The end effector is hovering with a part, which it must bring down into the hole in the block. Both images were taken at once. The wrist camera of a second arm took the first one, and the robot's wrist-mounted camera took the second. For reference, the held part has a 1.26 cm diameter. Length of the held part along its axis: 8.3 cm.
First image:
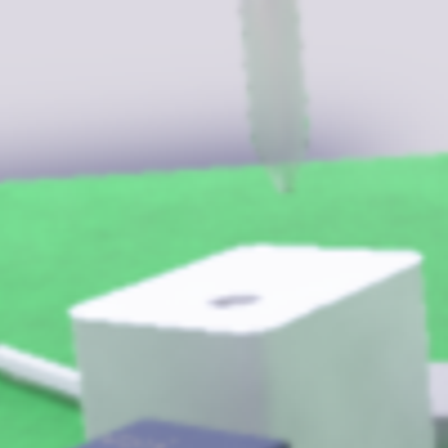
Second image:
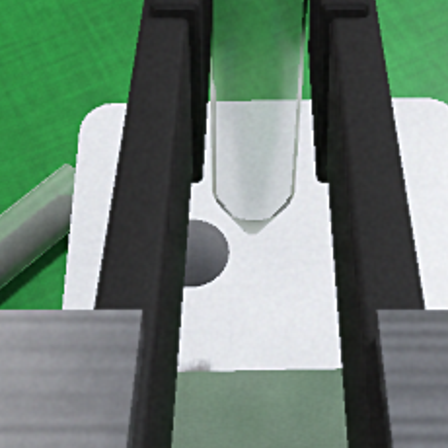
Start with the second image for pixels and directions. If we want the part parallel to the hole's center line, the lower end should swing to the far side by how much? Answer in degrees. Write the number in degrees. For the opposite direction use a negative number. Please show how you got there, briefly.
Lower end at (252,226)
30 mm back along its center line: (255,106)
If it were straight, that would be at (251,108)
The difference has a component of 1.9 px to the far side
At about 5.85 px/mm, that's 1.9 / 5.85 = 0.3 mm
Its back end leans asin(0.3 / 30) = 1° that way, so its lower end points to the near side
Answer: 1
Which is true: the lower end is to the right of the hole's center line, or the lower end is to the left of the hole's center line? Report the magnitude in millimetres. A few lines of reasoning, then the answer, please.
Lower end at (252,226), hole at (191,252)
Gap along the axis ≈ 22.0 mm
Pushed straight in, it lands at (252,298)
Its miss has a component of 59.6 px right
Scale that way ≈ 5.94 px/mm
Offset = 59.6 / 5.94 = 10.0 mm
Answer: right, 10.0 mm
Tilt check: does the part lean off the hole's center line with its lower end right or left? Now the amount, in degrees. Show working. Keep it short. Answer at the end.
Lower end at (252,226)
30 mm back along its center line: (255,106)
If it were straight, that would be at (251,108)
The difference has a component of 4.5 px right
At about 7.21 px/mm, that's 4.5 / 7.21 = 0.6 mm
Its back end leans asin(0.6 / 30) = 1° that way, so its lower end points left
Answer: left, 1°
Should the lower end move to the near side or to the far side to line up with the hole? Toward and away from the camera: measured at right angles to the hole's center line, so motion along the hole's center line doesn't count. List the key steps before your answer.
The second image: lower end at (252,226), hole at (191,252)
The first image: lower end at (285,192), hole at (233,300)
Let g be the gap along the axis, d the offset away from the second image's camera, and s the offset to the right in the second image
s ≈ 10.0 mm
In the second image it looks 3.1 mm out along the axis: 0.51 g + 0.86 d - 0.04 s = 3.1
In the first image it looks 22.1 mm out along the axis: 0.97 g + 0.13 d + 0.19 s = 22.1
Solving: g = 22.0 mm, d = -9.0 mm
Answer: far side
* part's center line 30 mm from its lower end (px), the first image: (273,53)
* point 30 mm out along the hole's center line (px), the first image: (220,163)
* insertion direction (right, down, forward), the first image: [0.08, 0.99, 0.10]
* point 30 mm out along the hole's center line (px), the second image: (184,149)
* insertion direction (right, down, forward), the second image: [0.00, 0.72, 0.69]
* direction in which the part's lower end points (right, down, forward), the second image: [-0.02, 0.73, 0.68]
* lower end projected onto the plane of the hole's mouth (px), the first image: (294,291)
